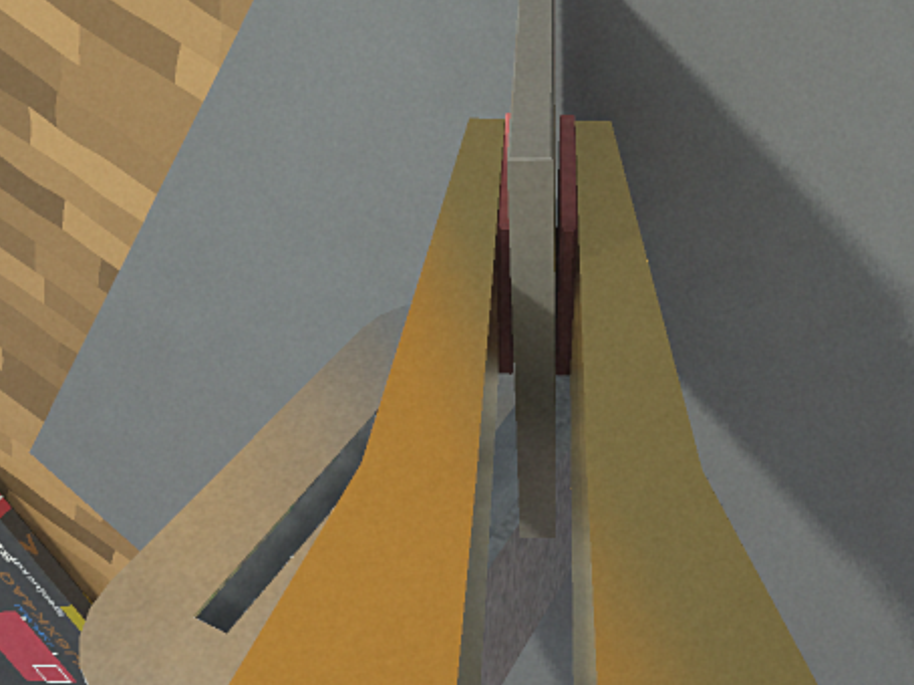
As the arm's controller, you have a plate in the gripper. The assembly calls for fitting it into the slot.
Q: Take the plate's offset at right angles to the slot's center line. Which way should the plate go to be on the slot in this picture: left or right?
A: left

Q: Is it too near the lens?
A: No

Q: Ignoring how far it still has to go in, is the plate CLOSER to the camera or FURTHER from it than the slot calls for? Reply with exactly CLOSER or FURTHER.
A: FURTHER

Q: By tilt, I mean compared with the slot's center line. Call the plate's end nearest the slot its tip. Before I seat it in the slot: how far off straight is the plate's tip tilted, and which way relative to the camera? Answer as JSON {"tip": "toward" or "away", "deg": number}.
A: {"tip": "toward", "deg": 2}

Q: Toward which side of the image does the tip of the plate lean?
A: Right

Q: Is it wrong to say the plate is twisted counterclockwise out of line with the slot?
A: No

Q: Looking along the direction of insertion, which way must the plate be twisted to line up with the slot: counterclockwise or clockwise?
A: clockwise

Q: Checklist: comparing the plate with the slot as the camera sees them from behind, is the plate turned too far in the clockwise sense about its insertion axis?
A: No
